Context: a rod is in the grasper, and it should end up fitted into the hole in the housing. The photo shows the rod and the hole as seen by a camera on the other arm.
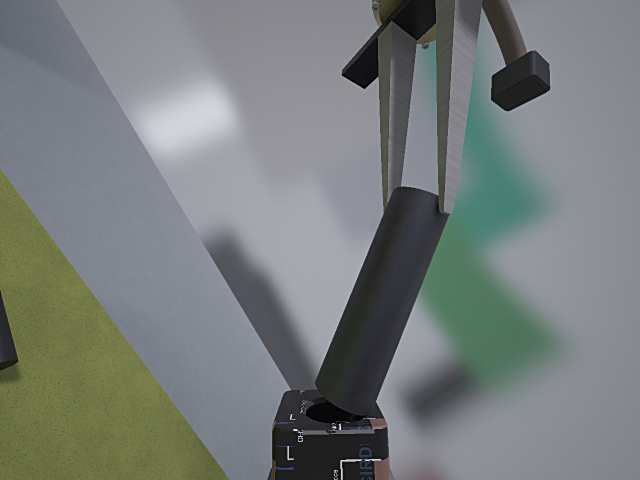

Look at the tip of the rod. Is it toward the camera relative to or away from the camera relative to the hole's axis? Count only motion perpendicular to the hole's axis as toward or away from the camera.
toward

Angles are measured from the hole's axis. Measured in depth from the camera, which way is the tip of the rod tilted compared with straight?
Away from the camera

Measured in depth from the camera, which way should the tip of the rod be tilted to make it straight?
Toward the camera

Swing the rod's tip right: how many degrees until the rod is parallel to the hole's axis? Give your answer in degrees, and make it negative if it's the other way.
+24
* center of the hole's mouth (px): (336, 408)
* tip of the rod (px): (343, 394)
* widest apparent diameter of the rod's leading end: 65 px
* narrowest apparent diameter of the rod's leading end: 25 px
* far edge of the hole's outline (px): (336, 396)
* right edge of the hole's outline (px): (366, 408)
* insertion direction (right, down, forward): [0.02, 0.98, -0.18]
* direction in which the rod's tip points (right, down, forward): [-0.39, 0.92, -0.06]
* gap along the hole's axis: 0.0079 m
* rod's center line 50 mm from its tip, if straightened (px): (339, 278)
